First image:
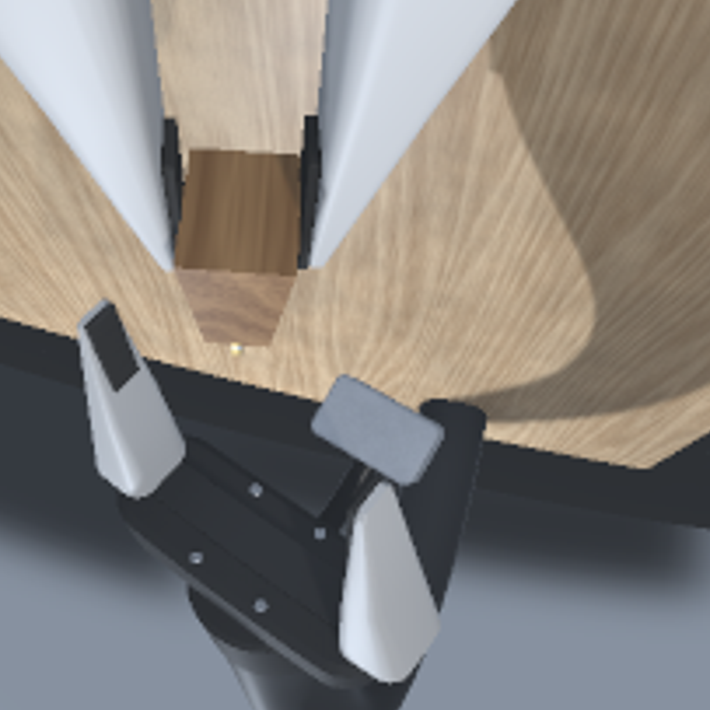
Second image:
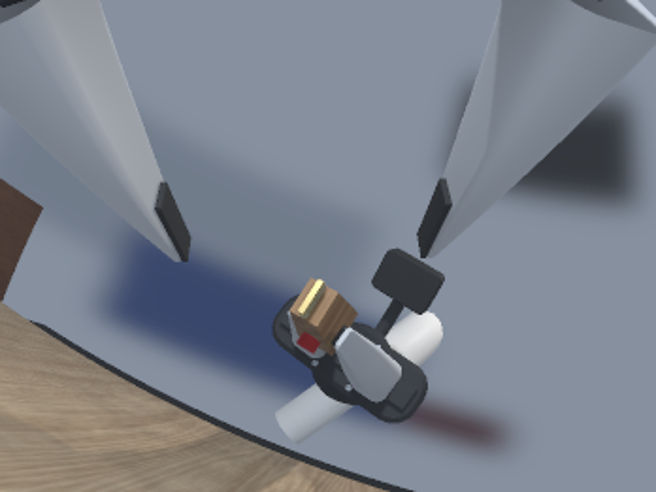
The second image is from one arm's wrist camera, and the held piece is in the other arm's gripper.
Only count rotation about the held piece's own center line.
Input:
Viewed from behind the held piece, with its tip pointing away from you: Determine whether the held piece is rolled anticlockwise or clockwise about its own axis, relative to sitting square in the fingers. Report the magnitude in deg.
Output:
Clockwise, 5.3°
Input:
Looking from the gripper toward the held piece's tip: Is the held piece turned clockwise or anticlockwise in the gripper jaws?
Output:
Clockwise
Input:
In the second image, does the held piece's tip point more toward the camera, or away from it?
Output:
Toward
